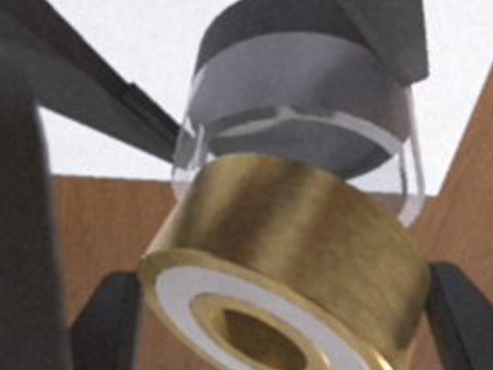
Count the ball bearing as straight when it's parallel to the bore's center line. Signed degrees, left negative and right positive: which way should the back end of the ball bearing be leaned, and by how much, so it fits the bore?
+20°

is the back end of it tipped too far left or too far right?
left

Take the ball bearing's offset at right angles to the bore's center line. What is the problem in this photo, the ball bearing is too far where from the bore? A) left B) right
B

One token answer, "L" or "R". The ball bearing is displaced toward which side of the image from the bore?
R

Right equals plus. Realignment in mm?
-1.5 mm

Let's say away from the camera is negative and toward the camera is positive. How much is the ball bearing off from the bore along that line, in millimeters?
+8.0 mm
